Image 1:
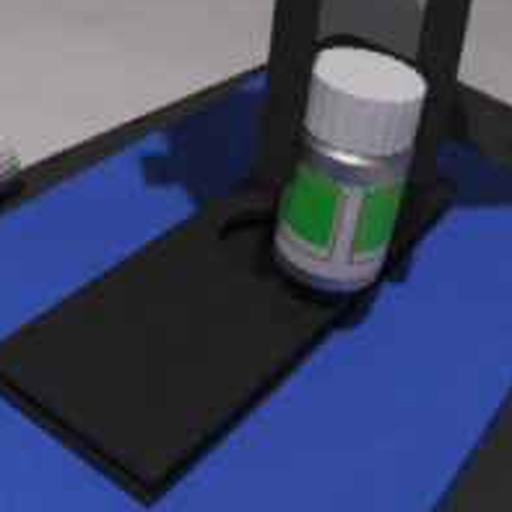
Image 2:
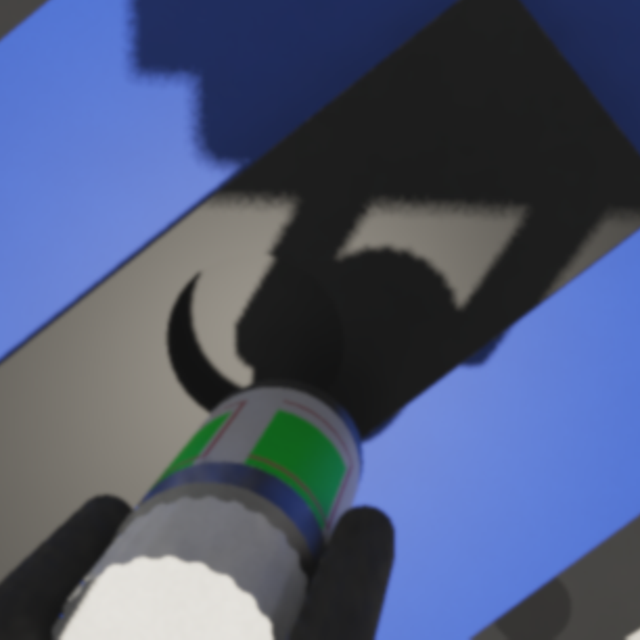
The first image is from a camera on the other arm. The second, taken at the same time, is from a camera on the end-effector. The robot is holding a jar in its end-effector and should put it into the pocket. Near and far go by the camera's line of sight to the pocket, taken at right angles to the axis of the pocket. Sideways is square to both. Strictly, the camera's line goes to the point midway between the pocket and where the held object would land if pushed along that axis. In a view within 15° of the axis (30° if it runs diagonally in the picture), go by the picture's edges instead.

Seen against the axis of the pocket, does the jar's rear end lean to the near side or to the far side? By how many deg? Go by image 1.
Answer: 0°
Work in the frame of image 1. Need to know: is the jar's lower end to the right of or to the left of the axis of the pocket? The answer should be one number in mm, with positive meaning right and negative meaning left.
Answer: 13
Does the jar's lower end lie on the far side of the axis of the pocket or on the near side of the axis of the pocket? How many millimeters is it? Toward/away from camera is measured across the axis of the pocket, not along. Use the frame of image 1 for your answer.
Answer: 11 mm to the near side
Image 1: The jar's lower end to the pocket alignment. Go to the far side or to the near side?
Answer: Far side
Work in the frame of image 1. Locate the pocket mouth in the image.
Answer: x=275, y=243
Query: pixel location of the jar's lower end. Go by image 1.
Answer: x=325, y=261
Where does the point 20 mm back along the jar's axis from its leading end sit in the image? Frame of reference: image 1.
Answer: x=343, y=189
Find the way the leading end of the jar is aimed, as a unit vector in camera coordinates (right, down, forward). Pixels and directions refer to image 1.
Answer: [-0.01, 0.78, 0.63]
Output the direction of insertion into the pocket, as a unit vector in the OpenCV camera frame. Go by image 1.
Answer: [-0.02, 0.78, 0.63]
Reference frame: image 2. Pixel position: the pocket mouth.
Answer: x=255, y=341
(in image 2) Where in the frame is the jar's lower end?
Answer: x=284, y=452
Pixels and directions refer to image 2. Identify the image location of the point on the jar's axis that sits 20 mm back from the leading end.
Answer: x=245, y=521
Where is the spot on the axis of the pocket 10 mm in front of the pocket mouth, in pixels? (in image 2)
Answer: x=236, y=363
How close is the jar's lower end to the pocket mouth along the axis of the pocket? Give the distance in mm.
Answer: 6 mm
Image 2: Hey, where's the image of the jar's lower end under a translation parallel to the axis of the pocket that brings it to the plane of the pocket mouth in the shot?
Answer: x=293, y=435
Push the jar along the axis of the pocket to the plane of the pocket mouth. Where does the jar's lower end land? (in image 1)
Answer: x=320, y=282
